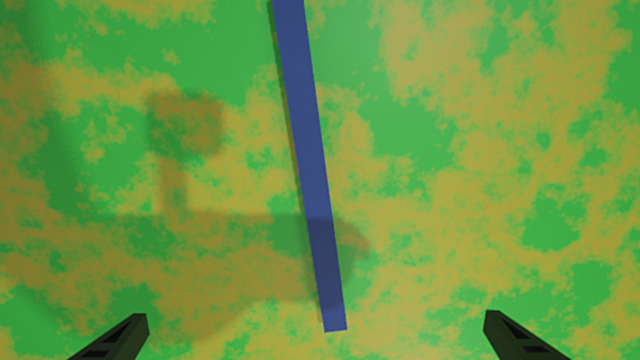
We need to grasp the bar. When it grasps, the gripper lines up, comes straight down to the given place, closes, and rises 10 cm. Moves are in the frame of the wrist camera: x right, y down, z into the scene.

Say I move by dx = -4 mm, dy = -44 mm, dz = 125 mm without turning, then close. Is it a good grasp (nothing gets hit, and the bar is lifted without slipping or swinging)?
Yes.

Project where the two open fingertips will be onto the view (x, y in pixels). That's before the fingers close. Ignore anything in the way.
(233, 180) and (392, 179)

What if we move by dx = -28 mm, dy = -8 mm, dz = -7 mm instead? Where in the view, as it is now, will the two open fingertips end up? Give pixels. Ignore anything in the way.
(39, 304) and (399, 301)
